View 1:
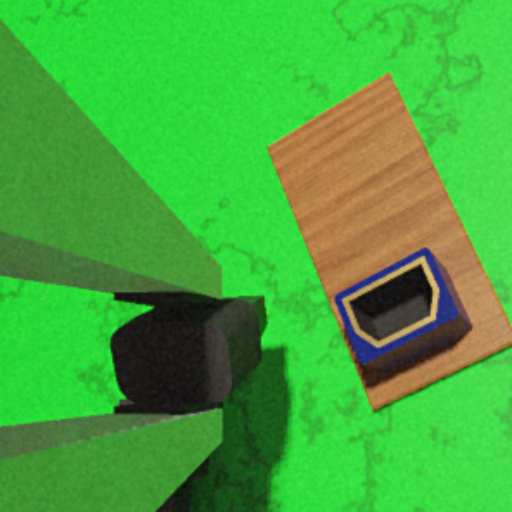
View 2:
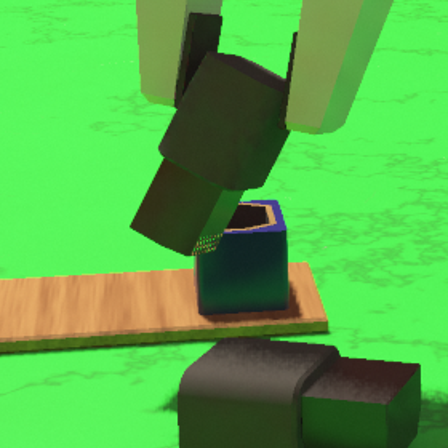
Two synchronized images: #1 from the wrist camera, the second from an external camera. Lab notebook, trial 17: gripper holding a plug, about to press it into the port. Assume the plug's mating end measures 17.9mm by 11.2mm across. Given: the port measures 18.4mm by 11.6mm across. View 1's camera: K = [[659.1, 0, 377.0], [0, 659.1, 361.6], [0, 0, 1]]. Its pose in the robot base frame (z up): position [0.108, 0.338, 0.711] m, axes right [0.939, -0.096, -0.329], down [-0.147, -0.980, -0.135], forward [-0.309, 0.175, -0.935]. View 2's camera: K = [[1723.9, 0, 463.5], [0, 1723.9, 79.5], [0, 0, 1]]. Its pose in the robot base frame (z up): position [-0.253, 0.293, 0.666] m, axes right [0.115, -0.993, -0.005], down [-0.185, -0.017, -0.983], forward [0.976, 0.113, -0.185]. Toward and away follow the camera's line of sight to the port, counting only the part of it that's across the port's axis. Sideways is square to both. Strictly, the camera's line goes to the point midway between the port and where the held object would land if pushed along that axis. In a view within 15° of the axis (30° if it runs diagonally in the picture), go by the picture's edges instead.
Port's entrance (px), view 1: (394, 305)
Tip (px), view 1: (229, 320)
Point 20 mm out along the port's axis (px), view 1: (361, 282)
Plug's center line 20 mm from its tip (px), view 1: (197, 344)
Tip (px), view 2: (174, 239)
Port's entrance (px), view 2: (238, 216)
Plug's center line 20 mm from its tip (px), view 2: (225, 139)
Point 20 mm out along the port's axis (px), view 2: (235, 117)
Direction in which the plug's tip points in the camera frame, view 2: [-0.46, 0.89, 0.07]
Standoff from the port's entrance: 5.9 mm
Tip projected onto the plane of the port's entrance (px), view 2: (175, 272)
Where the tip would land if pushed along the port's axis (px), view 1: (242, 325)
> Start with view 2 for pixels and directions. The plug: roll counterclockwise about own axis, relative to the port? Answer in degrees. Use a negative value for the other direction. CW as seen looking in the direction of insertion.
-25
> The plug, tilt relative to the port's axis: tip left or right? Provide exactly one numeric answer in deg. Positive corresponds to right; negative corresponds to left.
-28
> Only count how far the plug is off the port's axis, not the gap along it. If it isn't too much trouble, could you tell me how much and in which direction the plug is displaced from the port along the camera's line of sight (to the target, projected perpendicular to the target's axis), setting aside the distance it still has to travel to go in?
35.7 mm toward the camera
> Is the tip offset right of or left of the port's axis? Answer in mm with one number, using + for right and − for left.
-11.8
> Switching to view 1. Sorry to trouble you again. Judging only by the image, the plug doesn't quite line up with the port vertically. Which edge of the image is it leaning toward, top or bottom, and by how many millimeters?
Bottom, 18.9 mm
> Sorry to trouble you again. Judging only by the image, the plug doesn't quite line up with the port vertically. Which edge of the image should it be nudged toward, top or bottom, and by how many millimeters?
Top, 18.9 mm
